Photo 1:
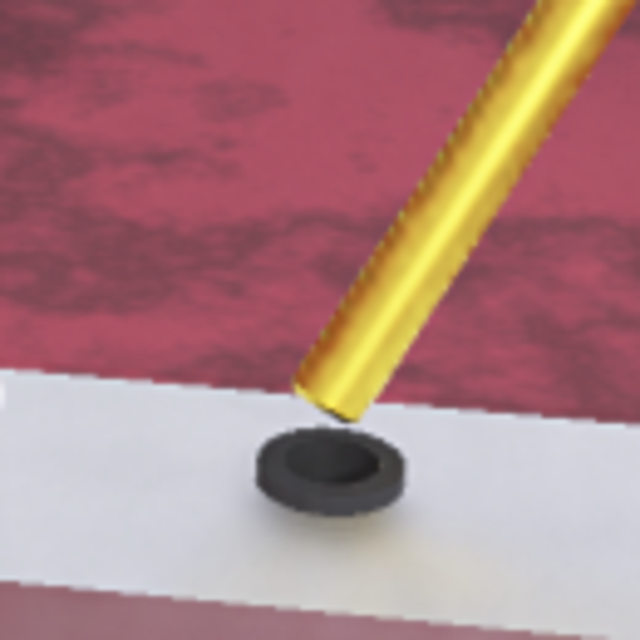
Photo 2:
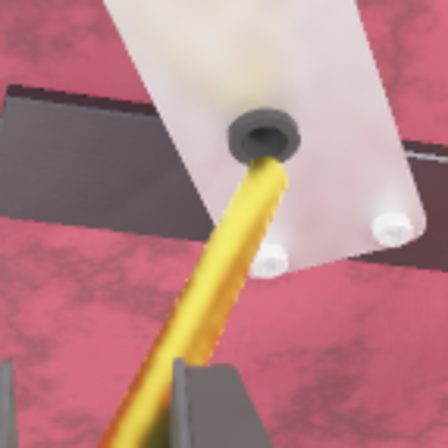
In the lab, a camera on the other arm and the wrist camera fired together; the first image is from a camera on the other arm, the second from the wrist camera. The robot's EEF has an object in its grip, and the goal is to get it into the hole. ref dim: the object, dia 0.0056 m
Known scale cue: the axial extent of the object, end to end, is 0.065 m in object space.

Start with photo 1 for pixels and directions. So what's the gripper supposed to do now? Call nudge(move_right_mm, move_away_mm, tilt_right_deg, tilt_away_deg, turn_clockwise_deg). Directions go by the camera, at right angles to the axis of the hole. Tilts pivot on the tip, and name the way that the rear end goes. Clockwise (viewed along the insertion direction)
nudge(1.1, -0.4, -28, -21, 0)
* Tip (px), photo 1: [320, 407]
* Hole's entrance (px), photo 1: [331, 461]
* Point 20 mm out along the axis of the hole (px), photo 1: [356, 194]
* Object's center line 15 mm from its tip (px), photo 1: [442, 221]
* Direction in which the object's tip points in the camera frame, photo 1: [-0.52, 0.80, 0.30]
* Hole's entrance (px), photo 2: [264, 143]
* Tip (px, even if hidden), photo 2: [269, 174]
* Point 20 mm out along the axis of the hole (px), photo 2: [296, 291]
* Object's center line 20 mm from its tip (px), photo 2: [222, 269]
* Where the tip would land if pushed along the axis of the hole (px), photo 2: [264, 148]
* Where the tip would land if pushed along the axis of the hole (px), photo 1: [316, 457]

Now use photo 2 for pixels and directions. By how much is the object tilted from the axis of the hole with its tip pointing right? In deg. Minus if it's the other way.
23

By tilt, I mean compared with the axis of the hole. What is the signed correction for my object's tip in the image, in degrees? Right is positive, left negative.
-23°
